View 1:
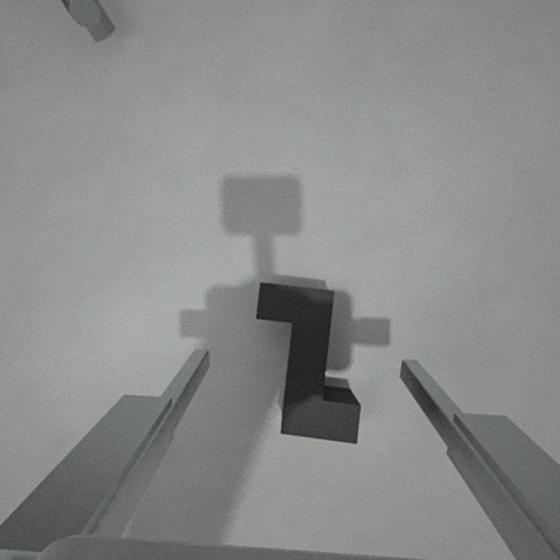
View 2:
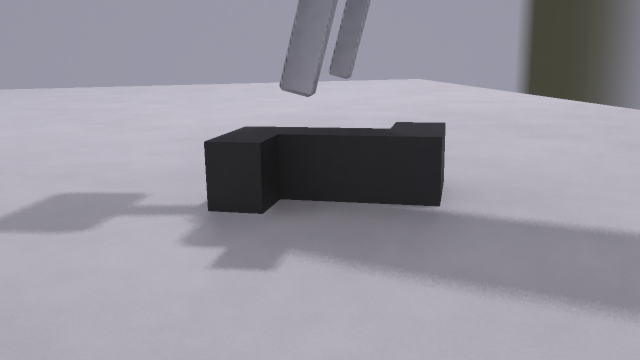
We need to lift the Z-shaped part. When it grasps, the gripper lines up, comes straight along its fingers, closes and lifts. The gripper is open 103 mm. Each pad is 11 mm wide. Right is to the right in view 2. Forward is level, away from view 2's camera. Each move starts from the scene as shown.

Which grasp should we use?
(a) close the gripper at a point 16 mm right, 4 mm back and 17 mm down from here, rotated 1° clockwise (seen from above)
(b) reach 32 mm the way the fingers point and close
(b)
